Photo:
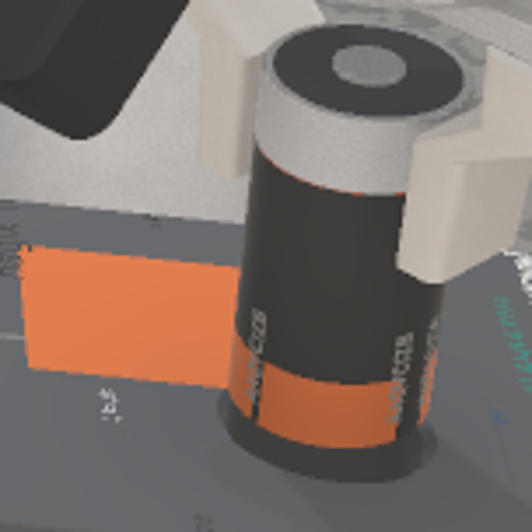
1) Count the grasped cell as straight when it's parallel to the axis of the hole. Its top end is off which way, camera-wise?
Toward the camera.

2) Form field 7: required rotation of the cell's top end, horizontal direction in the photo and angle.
Right, 3°

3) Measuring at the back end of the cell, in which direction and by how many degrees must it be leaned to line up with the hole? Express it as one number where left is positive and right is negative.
-3°

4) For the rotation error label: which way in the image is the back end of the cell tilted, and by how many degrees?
Left, 3°
